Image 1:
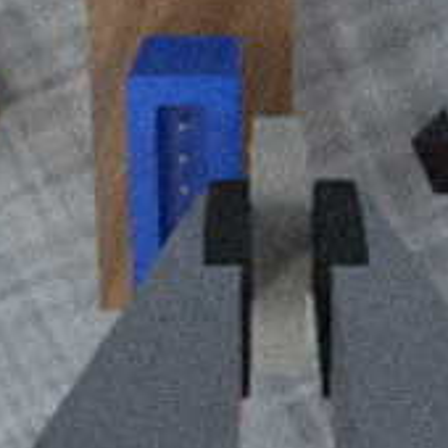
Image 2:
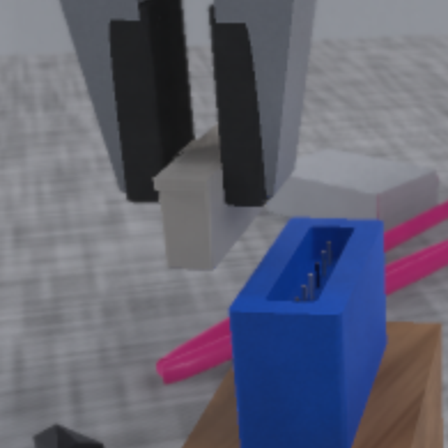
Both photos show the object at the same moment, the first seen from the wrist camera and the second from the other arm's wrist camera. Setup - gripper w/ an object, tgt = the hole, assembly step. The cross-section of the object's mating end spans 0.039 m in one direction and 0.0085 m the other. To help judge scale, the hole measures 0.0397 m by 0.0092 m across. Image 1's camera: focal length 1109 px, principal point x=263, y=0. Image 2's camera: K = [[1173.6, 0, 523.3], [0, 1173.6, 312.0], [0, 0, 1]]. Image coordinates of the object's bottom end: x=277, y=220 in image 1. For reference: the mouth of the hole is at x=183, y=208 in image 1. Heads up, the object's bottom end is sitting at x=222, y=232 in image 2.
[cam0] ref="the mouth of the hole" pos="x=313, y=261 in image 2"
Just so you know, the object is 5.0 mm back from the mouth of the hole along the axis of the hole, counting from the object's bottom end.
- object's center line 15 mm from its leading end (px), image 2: x=215, y=154
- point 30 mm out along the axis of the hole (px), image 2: x=305, y=103
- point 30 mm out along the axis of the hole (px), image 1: x=169, y=288
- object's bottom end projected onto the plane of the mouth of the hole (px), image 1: x=276, y=208
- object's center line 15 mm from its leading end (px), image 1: x=278, y=259

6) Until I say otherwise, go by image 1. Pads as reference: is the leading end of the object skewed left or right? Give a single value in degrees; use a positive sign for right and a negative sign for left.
0

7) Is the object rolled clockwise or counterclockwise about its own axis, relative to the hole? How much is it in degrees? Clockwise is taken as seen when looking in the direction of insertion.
0°
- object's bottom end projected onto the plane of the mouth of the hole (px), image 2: x=224, y=257
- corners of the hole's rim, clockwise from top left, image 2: x=310, y=225, x=355, y=227, x=316, y=302, x=264, y=300
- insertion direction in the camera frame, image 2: [-0.02, 0.92, 0.39]
